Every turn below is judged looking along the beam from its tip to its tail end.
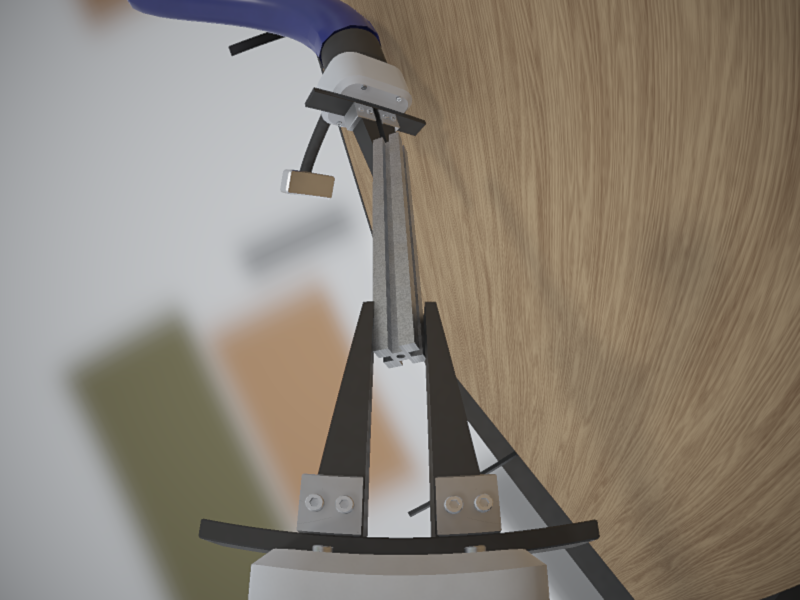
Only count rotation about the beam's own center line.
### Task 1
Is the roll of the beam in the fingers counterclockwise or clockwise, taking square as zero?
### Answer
clockwise
